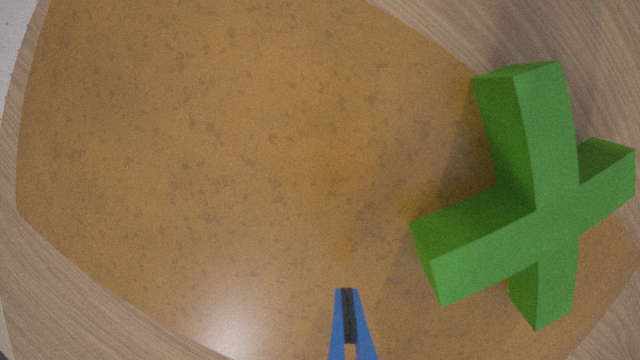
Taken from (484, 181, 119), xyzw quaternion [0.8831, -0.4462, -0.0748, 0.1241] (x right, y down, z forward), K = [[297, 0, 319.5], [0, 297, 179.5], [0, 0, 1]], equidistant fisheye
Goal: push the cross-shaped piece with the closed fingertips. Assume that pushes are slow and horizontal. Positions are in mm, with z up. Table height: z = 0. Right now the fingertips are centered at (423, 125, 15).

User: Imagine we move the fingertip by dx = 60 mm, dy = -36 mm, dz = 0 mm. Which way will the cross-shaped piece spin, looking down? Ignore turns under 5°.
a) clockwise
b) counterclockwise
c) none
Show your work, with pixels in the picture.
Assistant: The push goes from (345, 293) to (492, 233).
In the picture, it goes mostly right.
The center of mass is at (538, 210).
The push's line passes through the center of mass.
Pushing right, through the center of mass, slides it with almost no turn.
Answer: c
